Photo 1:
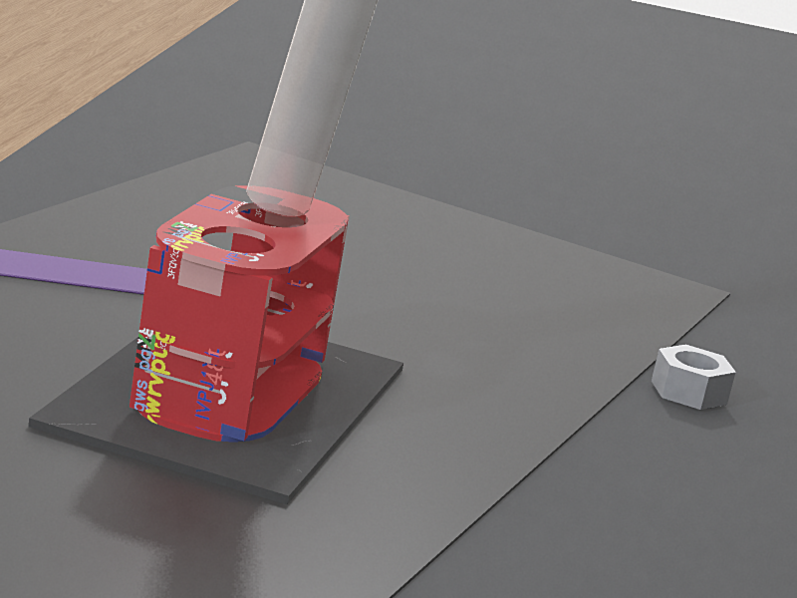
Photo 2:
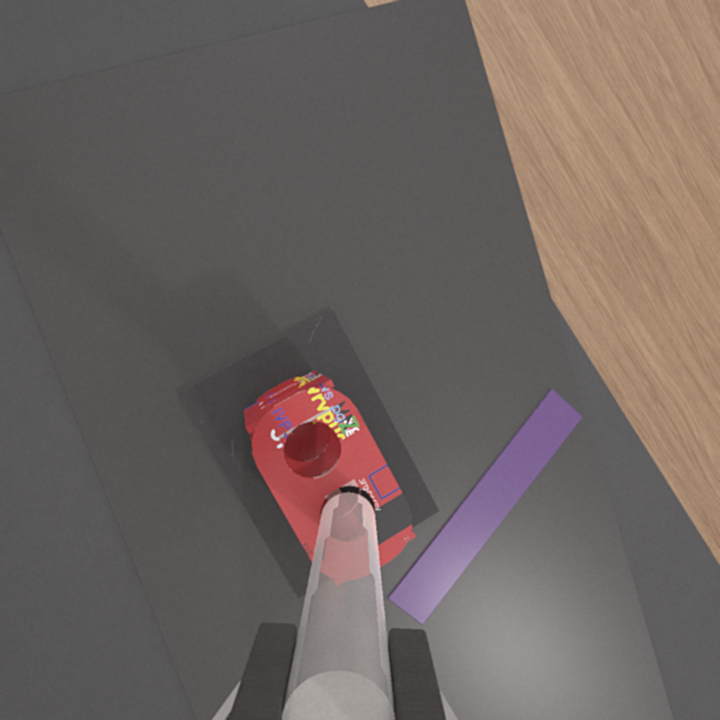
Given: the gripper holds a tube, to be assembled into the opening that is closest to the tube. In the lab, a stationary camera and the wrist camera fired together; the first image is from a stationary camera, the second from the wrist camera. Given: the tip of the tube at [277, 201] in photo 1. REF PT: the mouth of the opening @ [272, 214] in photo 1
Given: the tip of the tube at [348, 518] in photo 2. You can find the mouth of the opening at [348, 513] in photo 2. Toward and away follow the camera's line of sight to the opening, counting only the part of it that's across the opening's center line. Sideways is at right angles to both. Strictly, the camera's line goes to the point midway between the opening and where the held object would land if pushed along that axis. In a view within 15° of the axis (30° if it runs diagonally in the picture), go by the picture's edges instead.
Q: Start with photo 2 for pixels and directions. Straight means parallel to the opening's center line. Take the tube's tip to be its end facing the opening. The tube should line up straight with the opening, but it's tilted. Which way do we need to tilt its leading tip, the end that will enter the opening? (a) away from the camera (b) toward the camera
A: b
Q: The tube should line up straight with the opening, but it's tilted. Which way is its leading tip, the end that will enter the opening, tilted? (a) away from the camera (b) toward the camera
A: a
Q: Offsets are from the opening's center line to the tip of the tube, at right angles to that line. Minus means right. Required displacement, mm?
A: -1.0 mm
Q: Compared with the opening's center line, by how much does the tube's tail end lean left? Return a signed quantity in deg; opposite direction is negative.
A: 10
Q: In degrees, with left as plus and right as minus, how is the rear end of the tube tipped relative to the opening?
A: +10°
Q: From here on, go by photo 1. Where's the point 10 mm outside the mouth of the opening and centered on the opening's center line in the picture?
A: [277, 186]
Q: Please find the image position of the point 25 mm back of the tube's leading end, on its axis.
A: [298, 134]
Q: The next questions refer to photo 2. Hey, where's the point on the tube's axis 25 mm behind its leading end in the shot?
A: [347, 540]
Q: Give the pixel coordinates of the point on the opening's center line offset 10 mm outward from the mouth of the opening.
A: [352, 521]
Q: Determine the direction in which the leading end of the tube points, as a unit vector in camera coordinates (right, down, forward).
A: [-0.01, -0.04, 1.00]
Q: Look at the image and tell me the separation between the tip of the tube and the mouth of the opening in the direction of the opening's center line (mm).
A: 5.1
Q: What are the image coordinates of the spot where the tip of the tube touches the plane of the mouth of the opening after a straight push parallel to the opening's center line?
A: [345, 514]
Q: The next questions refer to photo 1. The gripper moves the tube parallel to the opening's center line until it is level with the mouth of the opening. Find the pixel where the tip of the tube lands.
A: [275, 215]
